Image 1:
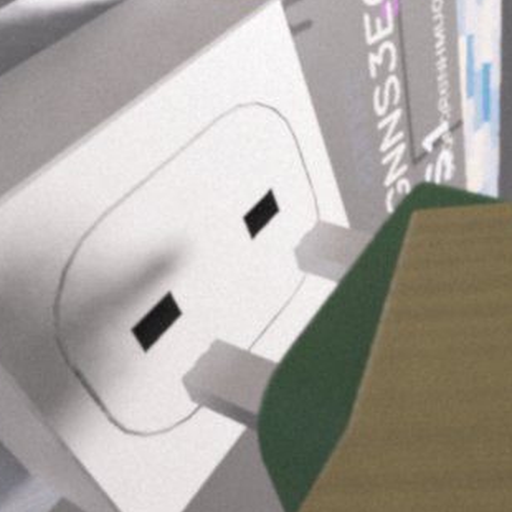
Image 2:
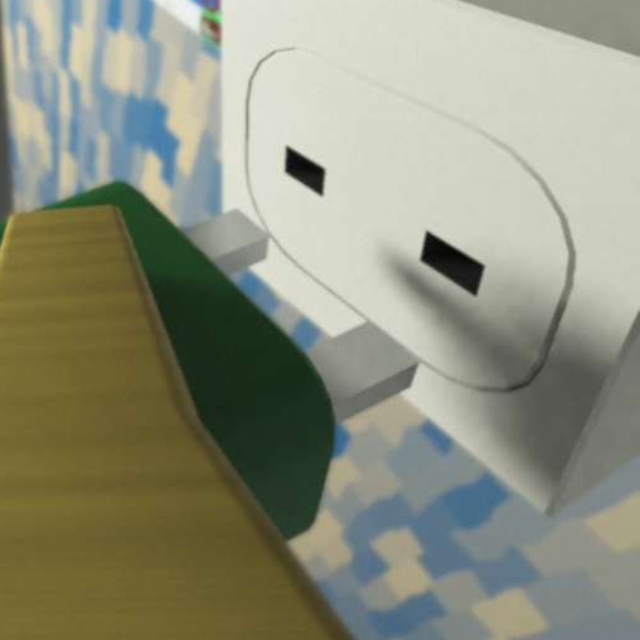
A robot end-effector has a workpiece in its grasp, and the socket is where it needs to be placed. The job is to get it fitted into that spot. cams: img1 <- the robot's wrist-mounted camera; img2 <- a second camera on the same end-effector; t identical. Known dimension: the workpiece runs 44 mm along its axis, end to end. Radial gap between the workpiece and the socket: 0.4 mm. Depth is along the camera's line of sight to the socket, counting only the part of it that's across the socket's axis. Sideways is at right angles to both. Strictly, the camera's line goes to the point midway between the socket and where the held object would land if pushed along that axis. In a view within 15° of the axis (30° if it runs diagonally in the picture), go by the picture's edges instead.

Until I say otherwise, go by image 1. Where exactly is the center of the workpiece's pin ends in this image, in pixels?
(257,300)
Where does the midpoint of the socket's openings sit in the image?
(213,263)
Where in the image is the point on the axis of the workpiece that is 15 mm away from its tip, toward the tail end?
(359,337)
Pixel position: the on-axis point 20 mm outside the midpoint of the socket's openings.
(327,302)
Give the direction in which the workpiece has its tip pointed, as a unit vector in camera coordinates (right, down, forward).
[-0.88, -0.20, 0.44]
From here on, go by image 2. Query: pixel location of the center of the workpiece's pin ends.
(317,285)
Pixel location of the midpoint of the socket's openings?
(370,212)
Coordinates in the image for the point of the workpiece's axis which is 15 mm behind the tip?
(209,333)
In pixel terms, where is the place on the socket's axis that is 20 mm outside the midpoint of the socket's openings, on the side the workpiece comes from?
(240,280)
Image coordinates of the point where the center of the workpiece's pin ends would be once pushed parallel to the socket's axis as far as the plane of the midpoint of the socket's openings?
(397,242)
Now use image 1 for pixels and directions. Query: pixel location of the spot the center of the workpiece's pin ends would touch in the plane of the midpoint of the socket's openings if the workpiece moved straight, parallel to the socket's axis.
(188,275)
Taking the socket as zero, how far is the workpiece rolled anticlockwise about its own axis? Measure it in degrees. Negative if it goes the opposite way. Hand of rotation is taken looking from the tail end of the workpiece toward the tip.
-1.5
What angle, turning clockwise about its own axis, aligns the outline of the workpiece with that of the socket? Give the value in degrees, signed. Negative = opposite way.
-1.5
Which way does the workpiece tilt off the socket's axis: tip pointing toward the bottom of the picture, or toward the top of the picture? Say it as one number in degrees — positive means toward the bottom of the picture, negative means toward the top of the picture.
-0.3
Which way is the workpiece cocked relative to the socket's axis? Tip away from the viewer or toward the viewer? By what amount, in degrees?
Toward, 4.3°
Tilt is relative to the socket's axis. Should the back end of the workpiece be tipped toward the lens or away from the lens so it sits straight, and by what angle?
Toward the lens, 4.3°
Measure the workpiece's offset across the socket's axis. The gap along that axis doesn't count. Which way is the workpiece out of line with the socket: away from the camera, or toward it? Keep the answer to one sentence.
It is out of line toward the camera.
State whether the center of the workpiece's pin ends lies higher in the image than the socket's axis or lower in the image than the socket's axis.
Lower
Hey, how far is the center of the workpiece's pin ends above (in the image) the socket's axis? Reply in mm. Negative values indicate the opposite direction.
-2.6
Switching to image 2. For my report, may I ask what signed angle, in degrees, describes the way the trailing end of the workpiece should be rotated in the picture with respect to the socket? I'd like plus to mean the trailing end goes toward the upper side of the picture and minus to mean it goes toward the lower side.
-3.9°
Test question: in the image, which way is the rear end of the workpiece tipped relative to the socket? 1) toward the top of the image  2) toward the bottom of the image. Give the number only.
1
